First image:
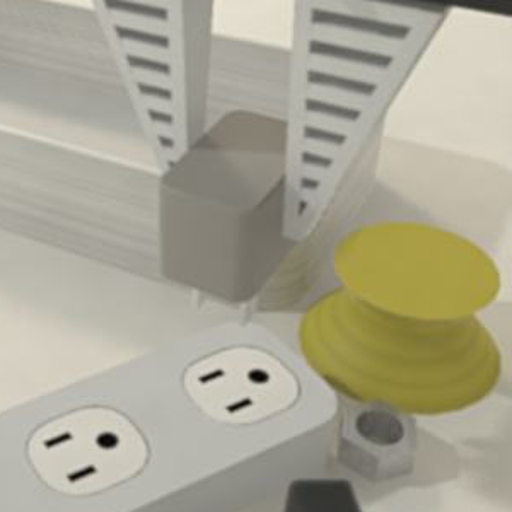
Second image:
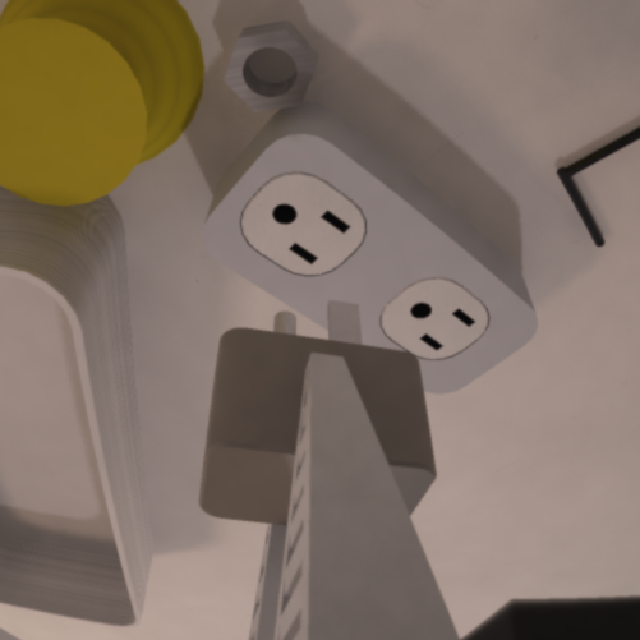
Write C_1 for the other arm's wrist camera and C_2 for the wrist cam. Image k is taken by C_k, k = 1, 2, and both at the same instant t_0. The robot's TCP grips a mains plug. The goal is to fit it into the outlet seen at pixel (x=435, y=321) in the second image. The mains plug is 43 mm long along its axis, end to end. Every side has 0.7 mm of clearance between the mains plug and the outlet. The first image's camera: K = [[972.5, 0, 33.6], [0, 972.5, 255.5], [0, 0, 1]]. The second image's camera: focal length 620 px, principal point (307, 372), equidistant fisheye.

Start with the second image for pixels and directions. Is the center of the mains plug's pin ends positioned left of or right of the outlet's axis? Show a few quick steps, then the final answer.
Tip at (312, 321), outlet at (435, 321)
Gap along the axis ≈ 31.4 mm
Pushed straight in, it lands at (316, 239)
Its miss has a component of 112.1 px left
Scale that way ≈ 3.76 px/mm
Offset = 112.1 / 3.76 = 29.8 mm
Answer: Left
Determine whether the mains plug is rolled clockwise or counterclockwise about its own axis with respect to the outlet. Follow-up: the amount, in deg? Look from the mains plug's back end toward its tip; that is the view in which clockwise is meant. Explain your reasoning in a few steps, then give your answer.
Across its tip, its midline runs from (274, 316) to (349, 327)
Matched to the outlet, that would run from (281, 303) to (341, 338)
So it's rolled about 27° counterclockwise
Answer: Counterclockwise, 27 deg
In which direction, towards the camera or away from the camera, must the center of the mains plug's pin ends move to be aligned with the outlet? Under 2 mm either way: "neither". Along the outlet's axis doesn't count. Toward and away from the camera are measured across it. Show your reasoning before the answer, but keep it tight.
The second image: tip at (312, 321), outlet at (435, 321)
The first image: tip at (233, 299), outlet at (87, 449)
Let g be the gap along the axis, d the offset away from the second image's camera, and s the offset to the right in the second image
s ≈ -29.8 mm
In the second image it looks -4.2 mm out along the axis: 0.67 g + 0.73 d + 0.09 s = -4.2
In the first image it looks 37.5 mm across the axis (right is positive): -0.97 d - 0.26 s = 37.5
Solving: g = 31.2 mm, d = -30.7 mm
Answer: Away
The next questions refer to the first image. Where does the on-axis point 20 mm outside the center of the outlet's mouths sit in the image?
(86, 393)
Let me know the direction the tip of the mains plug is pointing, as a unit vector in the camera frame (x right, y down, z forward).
[0.09, 0.78, 0.62]
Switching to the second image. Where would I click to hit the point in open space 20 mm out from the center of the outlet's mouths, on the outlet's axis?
(443, 372)
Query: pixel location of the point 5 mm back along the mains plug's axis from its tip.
(312, 338)
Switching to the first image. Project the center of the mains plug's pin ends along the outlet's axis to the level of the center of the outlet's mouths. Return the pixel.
(224, 388)
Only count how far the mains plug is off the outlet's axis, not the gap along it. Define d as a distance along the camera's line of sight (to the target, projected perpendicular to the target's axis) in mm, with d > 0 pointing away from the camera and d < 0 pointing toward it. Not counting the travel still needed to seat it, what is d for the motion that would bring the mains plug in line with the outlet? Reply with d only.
-24.6
